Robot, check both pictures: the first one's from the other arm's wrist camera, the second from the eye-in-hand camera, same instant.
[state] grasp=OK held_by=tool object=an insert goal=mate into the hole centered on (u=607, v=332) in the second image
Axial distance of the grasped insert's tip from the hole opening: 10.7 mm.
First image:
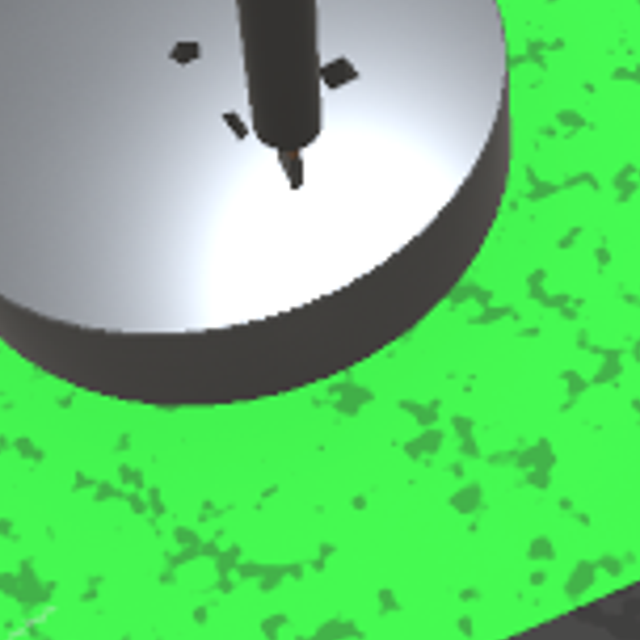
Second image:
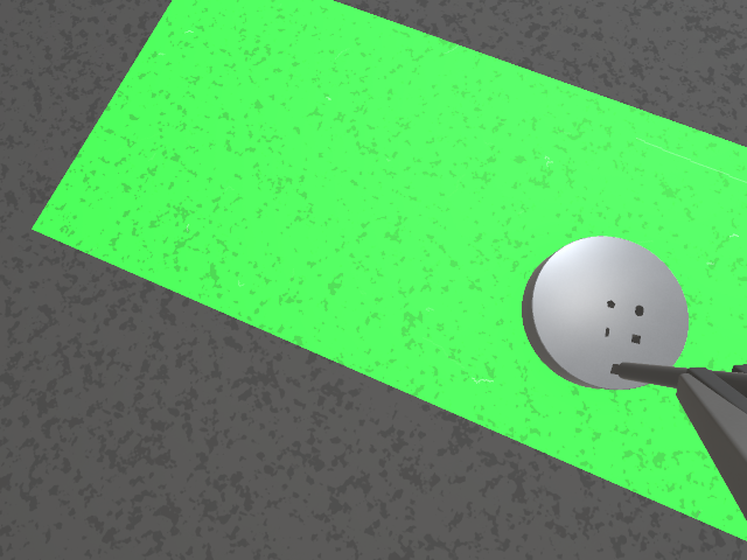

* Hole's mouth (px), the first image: [236, 124]
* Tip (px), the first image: [292, 174]
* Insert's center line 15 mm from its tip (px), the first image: [283, 85]
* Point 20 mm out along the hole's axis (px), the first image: [205, 8]
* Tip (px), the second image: [612, 369]
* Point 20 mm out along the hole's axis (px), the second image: [630, 328]
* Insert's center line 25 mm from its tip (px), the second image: [649, 374]
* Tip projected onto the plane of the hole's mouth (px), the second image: [601, 369]
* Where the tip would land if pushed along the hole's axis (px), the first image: [306, 232]
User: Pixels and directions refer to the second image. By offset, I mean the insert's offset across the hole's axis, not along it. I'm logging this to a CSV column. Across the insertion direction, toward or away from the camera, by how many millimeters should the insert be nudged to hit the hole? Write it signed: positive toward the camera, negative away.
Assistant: -7
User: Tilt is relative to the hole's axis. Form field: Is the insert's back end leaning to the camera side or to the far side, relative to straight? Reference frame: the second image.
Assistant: The back end leans 1.8° to the far side.
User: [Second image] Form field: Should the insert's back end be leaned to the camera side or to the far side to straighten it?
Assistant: The back end should be leaned 1.8° to the camera side.
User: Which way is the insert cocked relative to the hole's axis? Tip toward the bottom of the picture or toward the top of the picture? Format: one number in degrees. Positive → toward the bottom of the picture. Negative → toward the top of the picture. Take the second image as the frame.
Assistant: -5.2
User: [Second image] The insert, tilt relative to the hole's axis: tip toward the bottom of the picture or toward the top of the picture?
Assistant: Up
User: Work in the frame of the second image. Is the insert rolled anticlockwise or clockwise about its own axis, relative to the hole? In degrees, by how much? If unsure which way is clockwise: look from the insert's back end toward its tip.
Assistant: Can't tell exactly from this view: somewhere between 25.0° clockwise and 3.0° anticlockwise. A closer look or another angle would help.
